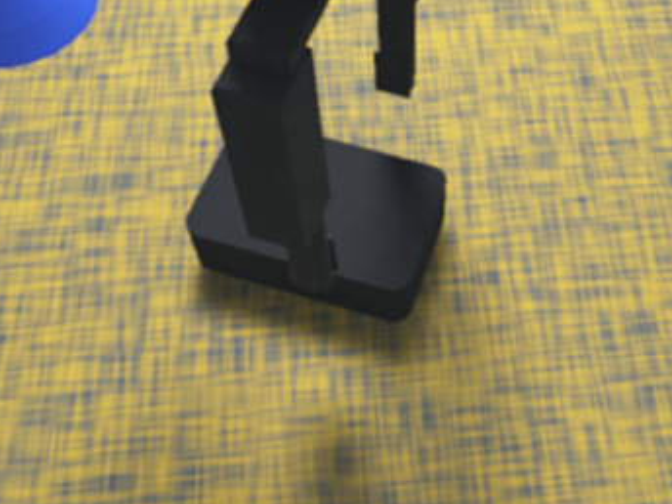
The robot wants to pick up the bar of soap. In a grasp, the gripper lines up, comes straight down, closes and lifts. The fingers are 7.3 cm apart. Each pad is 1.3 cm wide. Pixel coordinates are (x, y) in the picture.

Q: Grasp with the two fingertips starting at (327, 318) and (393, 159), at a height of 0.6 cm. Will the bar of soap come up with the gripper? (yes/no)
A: yes
